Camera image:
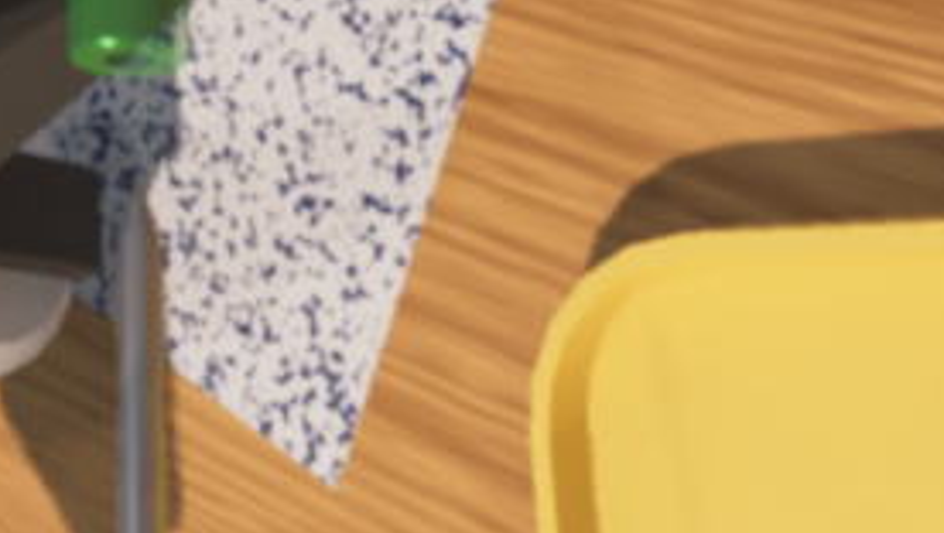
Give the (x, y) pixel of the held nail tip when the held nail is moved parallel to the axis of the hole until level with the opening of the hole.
(140, 57)
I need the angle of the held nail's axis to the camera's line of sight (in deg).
76 degrees
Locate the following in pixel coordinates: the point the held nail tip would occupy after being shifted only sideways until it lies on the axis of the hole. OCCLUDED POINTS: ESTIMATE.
(129, 186)
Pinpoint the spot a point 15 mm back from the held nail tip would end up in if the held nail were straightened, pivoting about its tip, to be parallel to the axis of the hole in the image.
(138, 374)
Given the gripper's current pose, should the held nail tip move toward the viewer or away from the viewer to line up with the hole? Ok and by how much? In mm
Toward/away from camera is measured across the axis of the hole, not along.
Away, 1.0 mm
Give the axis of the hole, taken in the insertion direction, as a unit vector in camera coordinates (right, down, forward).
[-0.04, -0.96, 0.27]
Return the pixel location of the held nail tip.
(139, 183)
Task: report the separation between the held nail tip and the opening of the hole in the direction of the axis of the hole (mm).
10.4 mm
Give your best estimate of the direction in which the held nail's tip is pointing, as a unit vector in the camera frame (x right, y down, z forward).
[-0.05, -0.96, 0.26]
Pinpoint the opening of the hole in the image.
(129, 61)
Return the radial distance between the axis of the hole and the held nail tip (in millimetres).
1.3 mm
